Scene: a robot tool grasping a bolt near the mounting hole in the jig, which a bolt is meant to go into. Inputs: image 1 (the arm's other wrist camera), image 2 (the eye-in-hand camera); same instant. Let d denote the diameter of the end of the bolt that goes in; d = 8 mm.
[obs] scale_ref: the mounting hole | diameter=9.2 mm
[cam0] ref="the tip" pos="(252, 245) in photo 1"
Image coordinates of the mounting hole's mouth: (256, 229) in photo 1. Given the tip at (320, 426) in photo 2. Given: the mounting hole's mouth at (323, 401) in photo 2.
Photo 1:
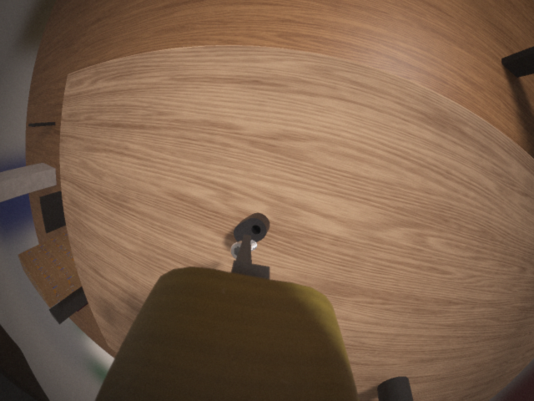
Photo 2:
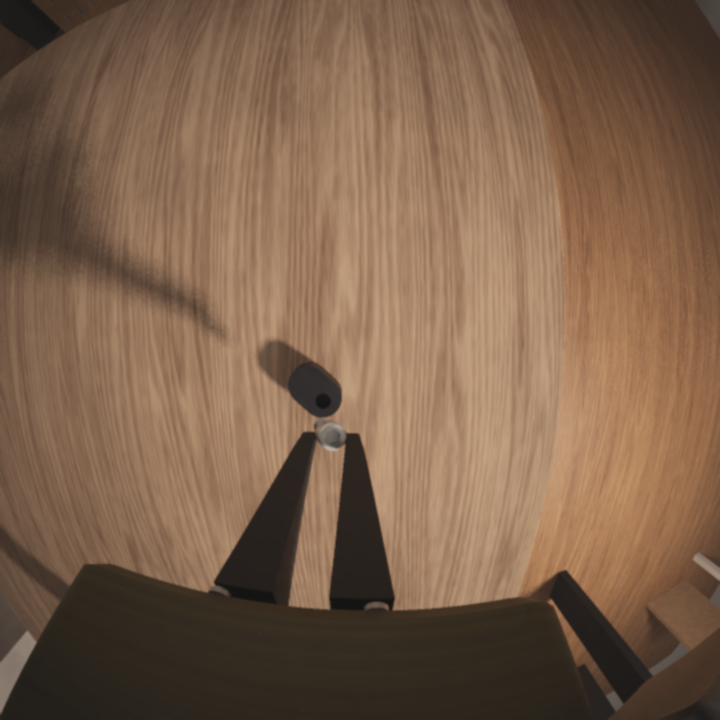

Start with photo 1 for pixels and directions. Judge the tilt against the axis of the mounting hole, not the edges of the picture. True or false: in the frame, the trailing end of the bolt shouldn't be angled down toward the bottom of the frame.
False

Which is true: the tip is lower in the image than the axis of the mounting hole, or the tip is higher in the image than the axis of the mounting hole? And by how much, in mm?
Lower, 0.4 mm

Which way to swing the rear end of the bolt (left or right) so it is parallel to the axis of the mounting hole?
Right

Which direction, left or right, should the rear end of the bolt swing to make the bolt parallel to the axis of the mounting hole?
Right
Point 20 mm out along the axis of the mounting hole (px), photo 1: (249, 238)
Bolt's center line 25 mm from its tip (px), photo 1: (239, 250)
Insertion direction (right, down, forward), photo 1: [0.23, -0.25, 0.94]
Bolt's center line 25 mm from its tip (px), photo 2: (331, 436)
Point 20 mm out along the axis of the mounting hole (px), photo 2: (320, 410)
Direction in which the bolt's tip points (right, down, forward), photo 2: [-0.30, 0.02, 0.96]
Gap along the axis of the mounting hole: 29.9 mm
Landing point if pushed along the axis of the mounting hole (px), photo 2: (324, 409)
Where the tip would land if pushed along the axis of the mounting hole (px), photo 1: (261, 230)
